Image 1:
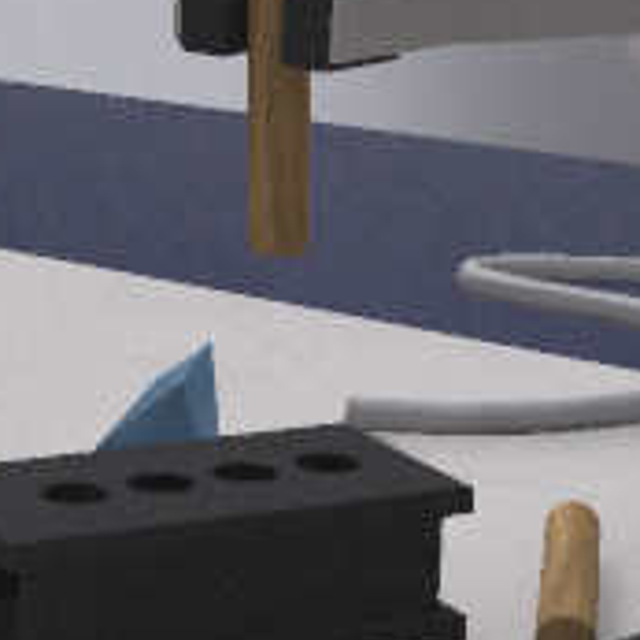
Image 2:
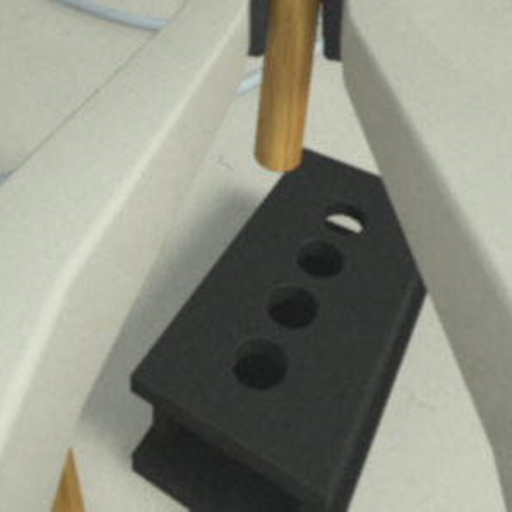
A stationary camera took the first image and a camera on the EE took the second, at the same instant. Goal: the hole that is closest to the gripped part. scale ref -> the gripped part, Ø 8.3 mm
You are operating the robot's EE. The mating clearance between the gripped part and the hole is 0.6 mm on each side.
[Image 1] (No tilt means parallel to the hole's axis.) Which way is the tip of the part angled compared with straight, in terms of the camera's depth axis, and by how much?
Toward the camera, 2°

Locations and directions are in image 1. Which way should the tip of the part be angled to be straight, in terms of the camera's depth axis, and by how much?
Away from the camera, 2°

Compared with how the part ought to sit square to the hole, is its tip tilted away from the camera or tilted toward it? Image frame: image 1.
Toward it

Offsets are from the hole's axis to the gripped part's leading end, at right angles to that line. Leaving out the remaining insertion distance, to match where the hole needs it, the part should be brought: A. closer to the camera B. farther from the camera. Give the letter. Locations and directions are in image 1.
B

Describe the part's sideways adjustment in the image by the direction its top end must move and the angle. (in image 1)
Right, 2°

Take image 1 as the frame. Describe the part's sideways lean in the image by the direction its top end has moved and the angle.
Left, 2°

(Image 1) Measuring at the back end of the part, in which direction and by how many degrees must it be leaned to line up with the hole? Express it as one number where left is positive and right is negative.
-2°

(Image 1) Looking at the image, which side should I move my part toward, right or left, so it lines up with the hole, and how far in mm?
Left, 4 mm

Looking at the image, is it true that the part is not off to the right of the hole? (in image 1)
No
